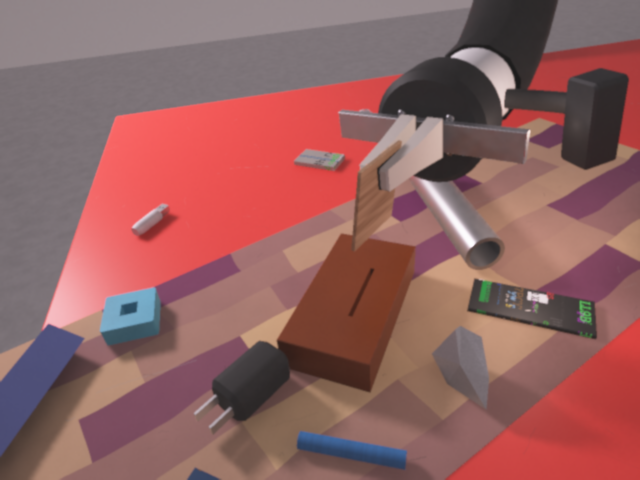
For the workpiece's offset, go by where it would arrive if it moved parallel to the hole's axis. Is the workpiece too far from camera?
Yes

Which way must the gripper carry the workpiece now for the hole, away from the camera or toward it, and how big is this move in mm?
Toward the camera, 21.6 mm.

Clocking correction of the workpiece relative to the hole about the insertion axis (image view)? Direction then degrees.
CCW 14 deg

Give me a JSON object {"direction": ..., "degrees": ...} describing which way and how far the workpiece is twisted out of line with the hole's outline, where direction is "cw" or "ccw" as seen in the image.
{"direction": "cw", "degrees": 14}

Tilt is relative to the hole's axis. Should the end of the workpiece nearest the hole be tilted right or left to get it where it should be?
right

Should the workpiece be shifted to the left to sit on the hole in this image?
Yes

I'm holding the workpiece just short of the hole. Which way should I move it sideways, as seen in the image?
Left.

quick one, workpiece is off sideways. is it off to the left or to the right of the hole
to the right

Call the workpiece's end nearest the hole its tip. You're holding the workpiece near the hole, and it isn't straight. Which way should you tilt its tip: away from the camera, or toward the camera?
toward

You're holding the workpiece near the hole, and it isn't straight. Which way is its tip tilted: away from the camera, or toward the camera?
away

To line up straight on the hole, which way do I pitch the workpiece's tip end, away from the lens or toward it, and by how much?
Toward the lens, 2°
